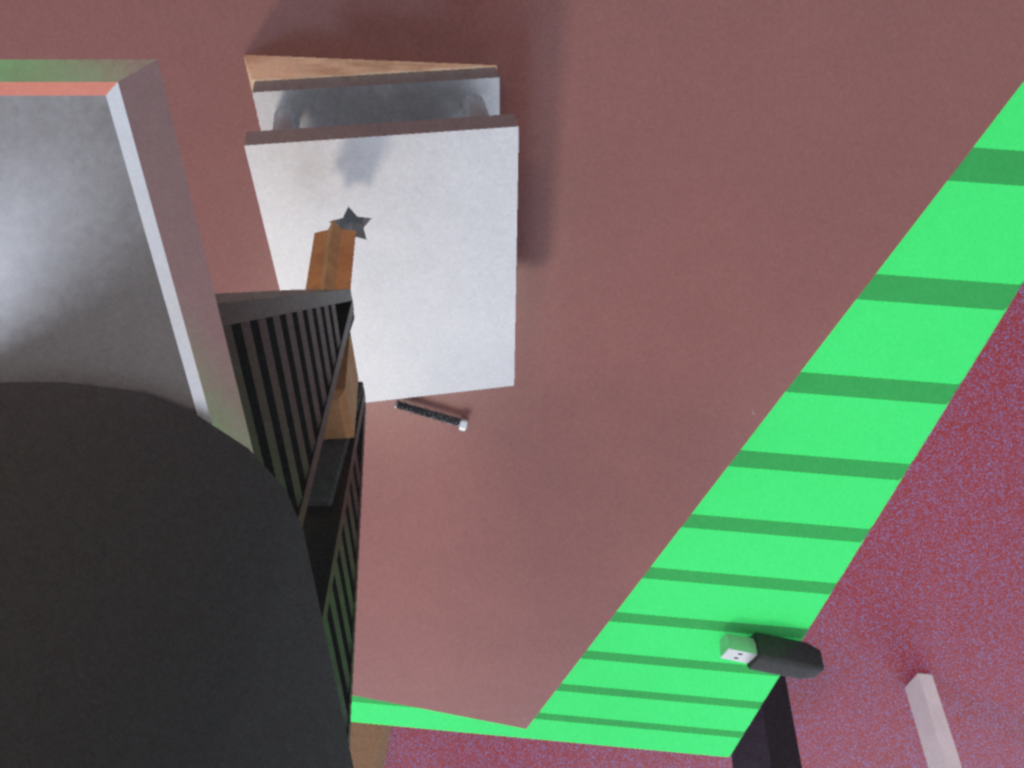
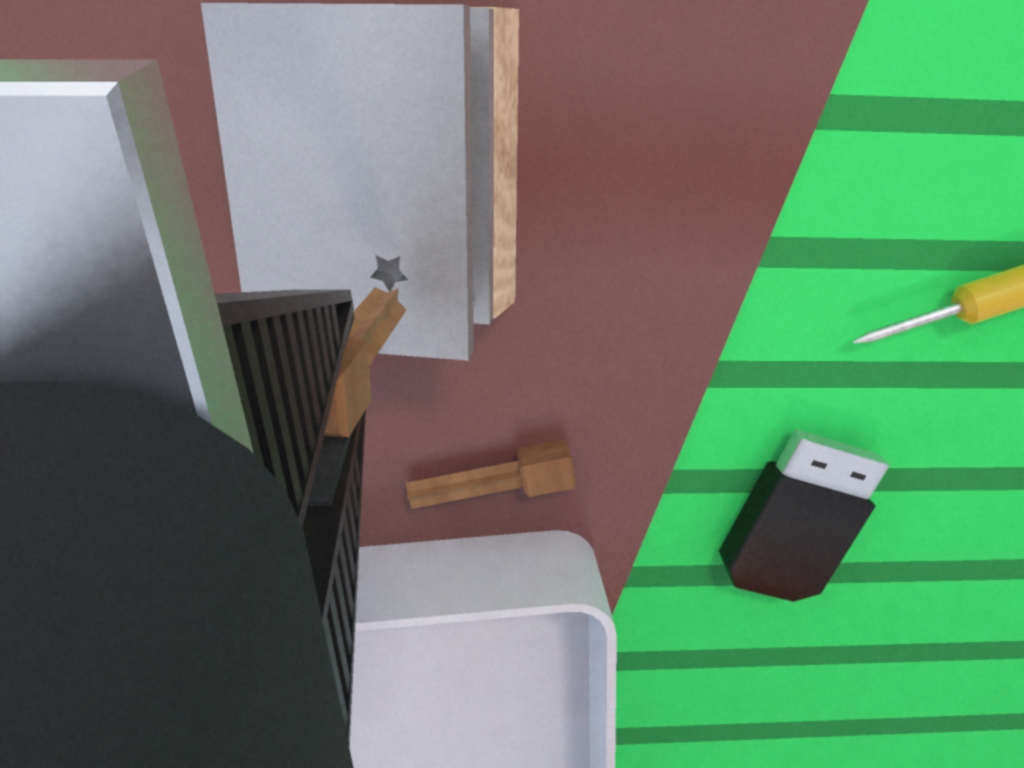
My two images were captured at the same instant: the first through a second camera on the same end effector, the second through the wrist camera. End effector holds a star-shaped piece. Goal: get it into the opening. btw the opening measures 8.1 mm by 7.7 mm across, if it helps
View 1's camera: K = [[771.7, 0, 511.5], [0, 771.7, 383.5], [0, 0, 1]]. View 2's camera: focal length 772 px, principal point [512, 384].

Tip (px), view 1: [336, 237]
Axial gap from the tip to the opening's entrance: 0.9 cm

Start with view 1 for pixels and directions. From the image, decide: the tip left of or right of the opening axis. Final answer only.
Left

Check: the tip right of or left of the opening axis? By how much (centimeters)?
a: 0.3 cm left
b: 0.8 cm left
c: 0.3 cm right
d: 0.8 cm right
a
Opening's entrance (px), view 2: [388, 272]
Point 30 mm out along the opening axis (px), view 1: [355, 324]
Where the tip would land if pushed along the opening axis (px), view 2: [401, 289]
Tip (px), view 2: [387, 303]
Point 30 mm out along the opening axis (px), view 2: [331, 323]

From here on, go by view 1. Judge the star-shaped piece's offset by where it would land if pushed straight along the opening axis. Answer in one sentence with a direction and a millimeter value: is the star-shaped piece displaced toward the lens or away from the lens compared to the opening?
It is displaced 3 mm toward the lens.

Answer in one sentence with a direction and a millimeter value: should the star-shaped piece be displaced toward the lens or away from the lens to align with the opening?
It should be displaced 3 mm away from the lens.
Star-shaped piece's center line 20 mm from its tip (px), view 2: [359, 340]
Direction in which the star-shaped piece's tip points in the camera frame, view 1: [-0.09, -0.70, 0.71]
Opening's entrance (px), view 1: [351, 225]
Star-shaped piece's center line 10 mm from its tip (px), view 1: [332, 270]

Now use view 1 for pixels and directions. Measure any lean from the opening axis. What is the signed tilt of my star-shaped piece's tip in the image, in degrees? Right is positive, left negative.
4.5°
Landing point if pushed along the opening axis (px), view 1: [335, 211]

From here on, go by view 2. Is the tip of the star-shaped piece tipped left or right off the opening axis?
Left

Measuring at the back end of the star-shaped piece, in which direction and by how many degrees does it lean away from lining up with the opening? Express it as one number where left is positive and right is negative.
-4.6°
